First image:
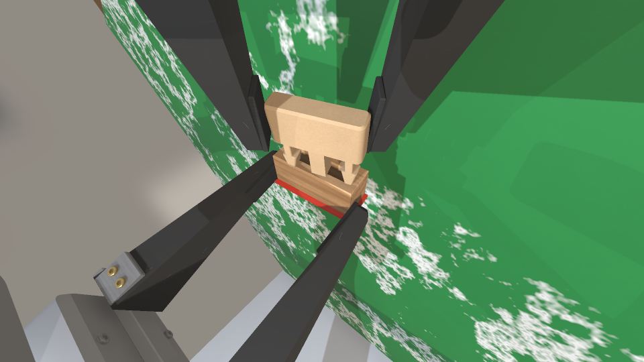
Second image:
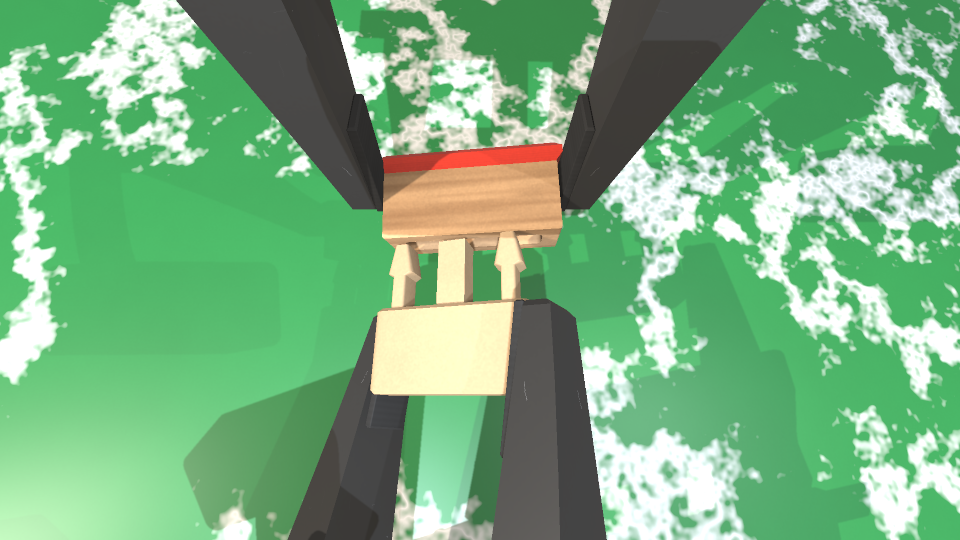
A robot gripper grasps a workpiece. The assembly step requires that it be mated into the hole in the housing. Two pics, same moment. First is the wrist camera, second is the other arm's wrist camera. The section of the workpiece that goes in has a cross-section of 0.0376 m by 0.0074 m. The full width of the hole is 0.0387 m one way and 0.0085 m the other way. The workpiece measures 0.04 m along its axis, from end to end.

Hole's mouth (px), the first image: x=319, y=162
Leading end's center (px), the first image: x=321, y=169
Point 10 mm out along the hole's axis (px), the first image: x=318, y=148
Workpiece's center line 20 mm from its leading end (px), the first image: x=318, y=143
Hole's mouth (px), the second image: x=473, y=242
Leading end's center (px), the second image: x=456, y=243
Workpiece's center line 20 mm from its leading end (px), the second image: x=454, y=314
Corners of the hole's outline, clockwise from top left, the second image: x=404, y=242, x=542, y=234, x=540, y=243, x=411, y=250
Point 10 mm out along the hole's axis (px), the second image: x=474, y=276
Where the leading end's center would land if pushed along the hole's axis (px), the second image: x=456, y=239
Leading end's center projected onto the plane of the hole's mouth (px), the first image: x=321, y=171

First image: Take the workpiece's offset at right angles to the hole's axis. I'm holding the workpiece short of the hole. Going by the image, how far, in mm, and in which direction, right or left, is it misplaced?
1.2 mm, right

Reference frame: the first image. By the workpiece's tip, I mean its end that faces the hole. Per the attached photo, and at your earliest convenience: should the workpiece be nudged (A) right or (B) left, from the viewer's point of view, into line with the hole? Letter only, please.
B

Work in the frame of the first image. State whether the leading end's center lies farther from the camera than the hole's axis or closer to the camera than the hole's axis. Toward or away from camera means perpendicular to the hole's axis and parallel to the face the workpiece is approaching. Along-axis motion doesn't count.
Closer

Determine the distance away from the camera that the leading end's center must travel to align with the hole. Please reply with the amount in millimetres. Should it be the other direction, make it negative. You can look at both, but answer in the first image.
6.1

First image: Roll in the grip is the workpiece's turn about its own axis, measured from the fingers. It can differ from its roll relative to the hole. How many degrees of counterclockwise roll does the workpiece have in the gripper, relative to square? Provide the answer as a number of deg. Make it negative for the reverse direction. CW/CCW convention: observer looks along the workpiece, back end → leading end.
-22.4

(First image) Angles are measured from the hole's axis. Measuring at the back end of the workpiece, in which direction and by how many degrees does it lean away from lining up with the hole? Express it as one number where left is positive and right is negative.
+3.1°

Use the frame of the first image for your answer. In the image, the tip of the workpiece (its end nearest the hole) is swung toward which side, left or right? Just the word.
right

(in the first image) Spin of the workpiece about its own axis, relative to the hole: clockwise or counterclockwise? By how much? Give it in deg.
11.1 degrees counterclockwise

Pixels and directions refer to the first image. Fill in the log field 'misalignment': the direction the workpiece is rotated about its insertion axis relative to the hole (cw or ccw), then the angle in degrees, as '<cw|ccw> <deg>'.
ccw 11.1

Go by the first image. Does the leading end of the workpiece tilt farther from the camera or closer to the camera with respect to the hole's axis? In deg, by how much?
6.6 degrees farther

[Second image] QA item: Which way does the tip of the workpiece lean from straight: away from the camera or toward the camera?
The tip leans 7.0° away from the camera.
